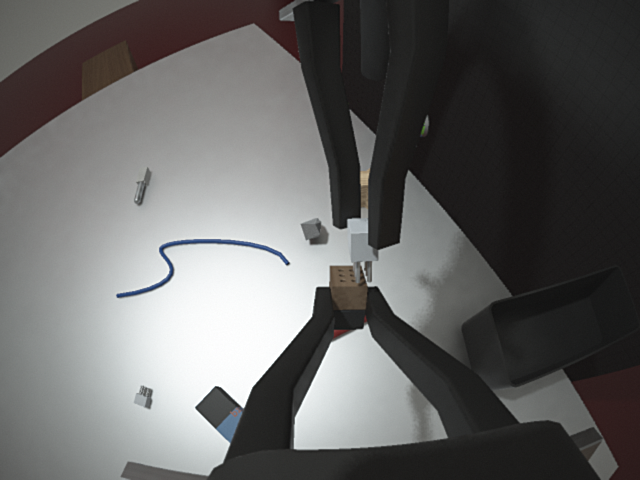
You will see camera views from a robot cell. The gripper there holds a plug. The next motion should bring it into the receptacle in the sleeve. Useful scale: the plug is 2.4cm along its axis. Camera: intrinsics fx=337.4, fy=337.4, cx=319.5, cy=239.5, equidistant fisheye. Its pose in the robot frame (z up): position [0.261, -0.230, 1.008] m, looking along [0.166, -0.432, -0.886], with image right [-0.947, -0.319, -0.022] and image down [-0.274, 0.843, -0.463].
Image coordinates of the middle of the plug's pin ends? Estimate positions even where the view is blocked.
(362, 275)

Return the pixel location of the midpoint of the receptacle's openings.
(347, 275)

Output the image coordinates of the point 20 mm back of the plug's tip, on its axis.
(362, 234)

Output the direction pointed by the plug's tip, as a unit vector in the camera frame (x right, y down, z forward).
[0.05, 0.92, 0.40]

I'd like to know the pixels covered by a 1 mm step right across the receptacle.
2.2

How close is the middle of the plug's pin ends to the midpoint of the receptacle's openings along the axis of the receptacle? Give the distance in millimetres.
2.6 mm

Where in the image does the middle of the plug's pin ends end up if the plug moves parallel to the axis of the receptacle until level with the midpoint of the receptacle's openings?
(361, 281)

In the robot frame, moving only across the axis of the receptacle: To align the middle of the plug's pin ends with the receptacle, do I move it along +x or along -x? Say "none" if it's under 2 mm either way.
+x

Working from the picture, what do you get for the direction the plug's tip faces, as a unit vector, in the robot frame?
[-0.23, 0.58, -0.78]

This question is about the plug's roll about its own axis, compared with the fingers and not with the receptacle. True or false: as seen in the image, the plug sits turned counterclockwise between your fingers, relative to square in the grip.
False

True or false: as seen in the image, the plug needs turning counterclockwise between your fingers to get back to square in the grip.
True

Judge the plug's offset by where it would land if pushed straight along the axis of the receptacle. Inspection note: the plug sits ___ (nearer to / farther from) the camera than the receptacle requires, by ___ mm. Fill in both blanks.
Nearer to, 4.7 mm

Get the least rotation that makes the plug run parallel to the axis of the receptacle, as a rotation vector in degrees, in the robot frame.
[2, -2, -2]

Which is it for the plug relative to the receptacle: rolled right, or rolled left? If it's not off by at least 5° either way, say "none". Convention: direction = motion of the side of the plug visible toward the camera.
none

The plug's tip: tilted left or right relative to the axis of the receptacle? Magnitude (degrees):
Right, 3.4°

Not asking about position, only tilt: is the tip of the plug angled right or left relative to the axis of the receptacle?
Right

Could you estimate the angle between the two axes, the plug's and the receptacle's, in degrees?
3.9°
